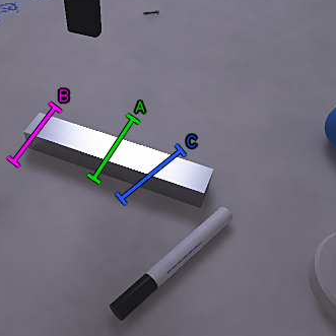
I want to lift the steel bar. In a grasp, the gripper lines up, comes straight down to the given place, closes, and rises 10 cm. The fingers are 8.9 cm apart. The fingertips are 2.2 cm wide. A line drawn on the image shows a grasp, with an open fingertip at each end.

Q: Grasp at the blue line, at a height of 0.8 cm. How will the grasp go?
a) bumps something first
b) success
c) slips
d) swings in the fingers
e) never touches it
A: d
